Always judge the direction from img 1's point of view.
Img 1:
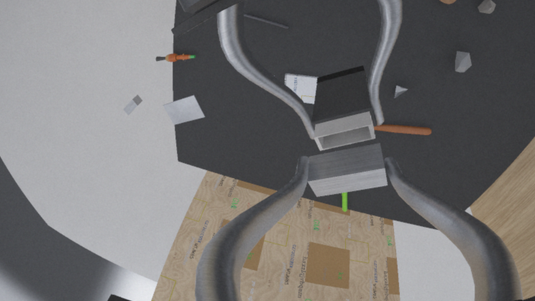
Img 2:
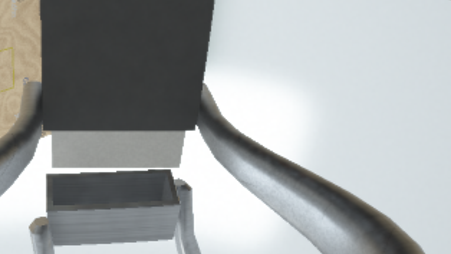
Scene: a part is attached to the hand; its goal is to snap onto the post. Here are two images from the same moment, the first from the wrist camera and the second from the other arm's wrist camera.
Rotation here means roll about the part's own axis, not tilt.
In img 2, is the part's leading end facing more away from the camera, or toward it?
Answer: Toward
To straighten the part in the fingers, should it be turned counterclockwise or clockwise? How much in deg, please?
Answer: 17 degrees clockwise
